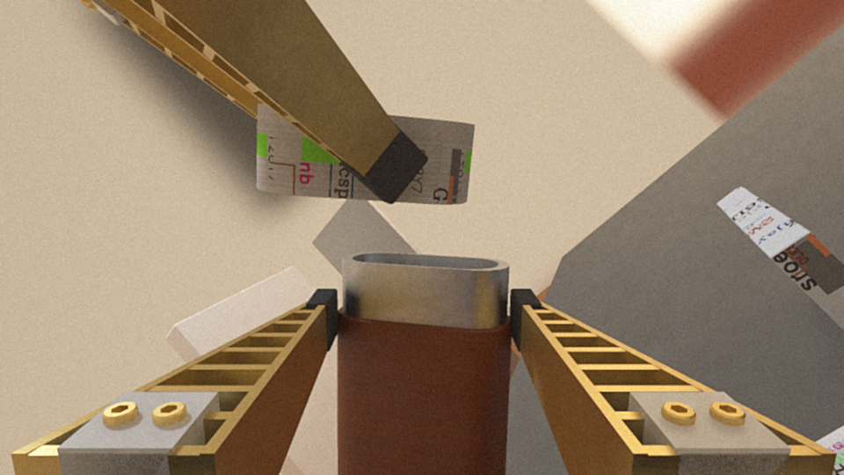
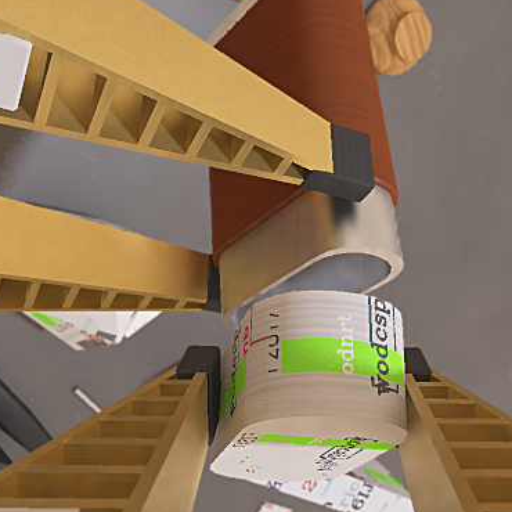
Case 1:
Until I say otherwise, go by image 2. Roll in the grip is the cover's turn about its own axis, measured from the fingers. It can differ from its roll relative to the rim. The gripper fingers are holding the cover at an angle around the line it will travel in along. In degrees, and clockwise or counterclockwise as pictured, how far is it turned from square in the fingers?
15.7 degrees, clockwise

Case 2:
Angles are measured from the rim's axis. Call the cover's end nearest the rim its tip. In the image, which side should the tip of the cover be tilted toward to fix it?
Left

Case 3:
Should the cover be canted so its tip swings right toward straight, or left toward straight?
Left

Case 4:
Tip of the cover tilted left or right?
Right

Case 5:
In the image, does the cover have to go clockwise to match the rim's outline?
Yes.

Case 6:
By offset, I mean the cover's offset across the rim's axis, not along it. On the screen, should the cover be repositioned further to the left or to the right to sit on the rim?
It should be repositioned further to the right.

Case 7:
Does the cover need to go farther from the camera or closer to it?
Farther from the camera, by 23 mm.

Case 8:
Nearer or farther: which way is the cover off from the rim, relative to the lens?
Nearer

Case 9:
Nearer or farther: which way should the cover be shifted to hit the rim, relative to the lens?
Farther
